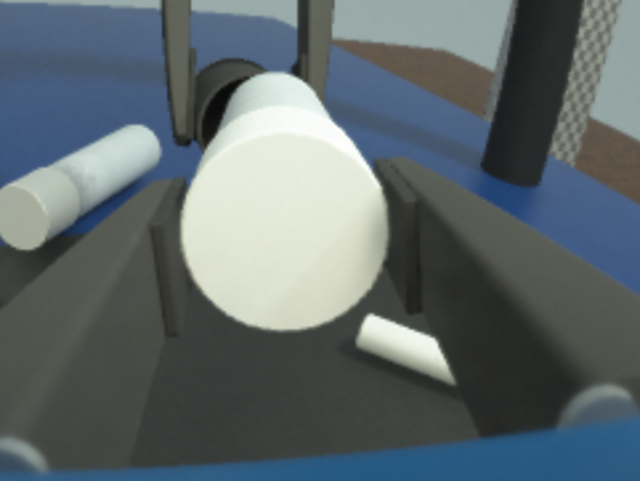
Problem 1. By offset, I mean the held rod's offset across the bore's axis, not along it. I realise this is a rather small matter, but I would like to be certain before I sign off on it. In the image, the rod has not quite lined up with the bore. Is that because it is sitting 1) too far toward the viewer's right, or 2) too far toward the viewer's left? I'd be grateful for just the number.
1
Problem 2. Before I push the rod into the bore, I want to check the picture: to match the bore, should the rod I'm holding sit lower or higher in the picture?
lower
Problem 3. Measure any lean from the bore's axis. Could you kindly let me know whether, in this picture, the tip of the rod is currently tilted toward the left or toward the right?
The tip is tilted toward the right.
